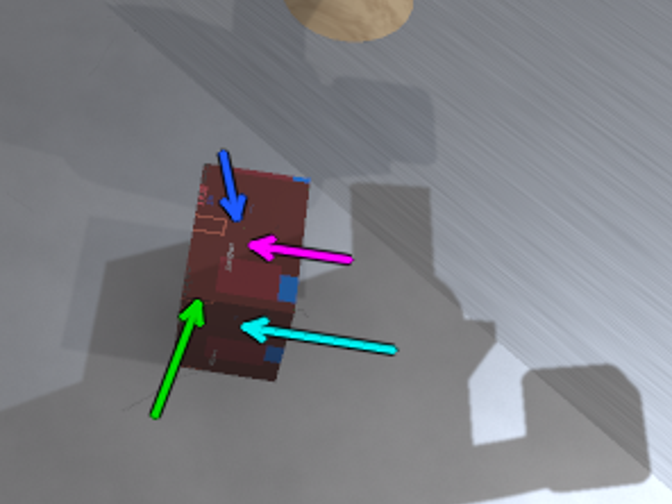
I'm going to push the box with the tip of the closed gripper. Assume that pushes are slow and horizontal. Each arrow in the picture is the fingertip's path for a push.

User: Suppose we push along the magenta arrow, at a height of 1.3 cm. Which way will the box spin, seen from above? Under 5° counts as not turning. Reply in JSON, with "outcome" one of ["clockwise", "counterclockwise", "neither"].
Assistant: {"outcome": "counterclockwise"}
